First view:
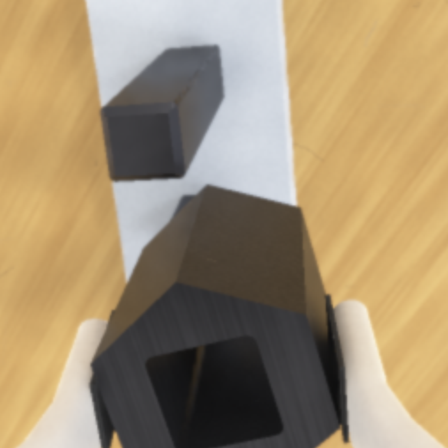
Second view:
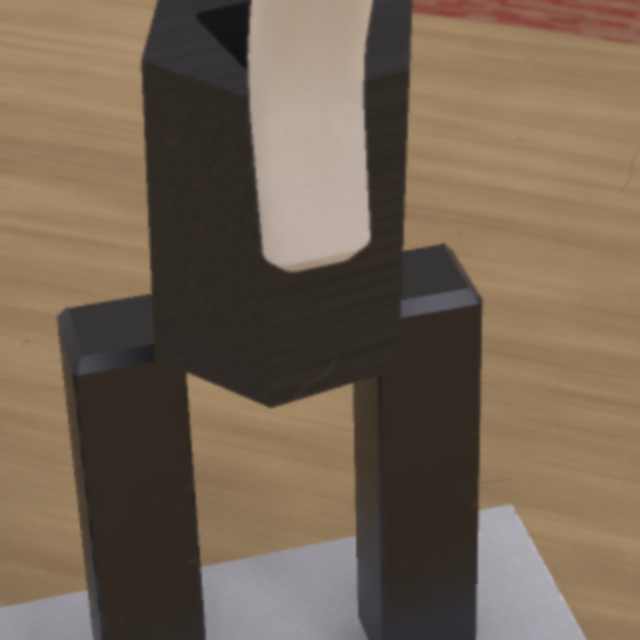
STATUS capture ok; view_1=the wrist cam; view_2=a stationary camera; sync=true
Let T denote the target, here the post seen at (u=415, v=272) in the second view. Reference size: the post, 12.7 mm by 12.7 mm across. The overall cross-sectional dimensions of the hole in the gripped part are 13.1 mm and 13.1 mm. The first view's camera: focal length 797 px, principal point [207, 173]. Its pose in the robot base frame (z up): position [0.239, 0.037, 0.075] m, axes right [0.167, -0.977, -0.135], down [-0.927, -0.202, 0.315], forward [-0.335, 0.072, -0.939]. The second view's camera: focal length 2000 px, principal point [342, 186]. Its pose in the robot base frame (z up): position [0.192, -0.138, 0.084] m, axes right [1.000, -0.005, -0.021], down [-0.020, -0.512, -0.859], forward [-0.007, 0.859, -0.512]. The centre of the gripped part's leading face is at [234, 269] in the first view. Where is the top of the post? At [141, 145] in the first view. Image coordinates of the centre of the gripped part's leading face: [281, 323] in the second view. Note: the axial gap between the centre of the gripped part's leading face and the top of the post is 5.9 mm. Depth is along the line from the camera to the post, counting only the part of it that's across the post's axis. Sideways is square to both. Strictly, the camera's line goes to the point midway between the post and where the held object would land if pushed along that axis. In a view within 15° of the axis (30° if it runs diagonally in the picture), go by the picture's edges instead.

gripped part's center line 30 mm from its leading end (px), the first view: [218, 370]
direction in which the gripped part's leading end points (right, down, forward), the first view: [0.10, -0.29, 0.95]
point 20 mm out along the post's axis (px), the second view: [415, 121]
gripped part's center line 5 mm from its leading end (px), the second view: [281, 285]
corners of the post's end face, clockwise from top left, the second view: [359, 256], [444, 242], [473, 289], [385, 304]
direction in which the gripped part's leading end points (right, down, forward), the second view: [-0.01, 0.84, 0.54]
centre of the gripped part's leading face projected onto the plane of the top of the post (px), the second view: [283, 368]
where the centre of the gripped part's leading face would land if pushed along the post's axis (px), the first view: [238, 253]
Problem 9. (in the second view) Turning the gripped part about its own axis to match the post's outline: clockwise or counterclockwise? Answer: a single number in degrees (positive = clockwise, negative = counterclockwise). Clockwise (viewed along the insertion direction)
12
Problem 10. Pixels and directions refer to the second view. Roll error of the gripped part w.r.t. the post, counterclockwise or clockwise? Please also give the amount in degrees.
counterclockwise, 12°
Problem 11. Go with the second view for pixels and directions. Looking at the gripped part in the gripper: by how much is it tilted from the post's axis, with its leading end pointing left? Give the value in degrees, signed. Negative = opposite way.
2
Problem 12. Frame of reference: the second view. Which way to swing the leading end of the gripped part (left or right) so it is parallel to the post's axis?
right
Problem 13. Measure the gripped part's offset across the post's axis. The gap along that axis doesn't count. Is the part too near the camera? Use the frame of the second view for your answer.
Yes
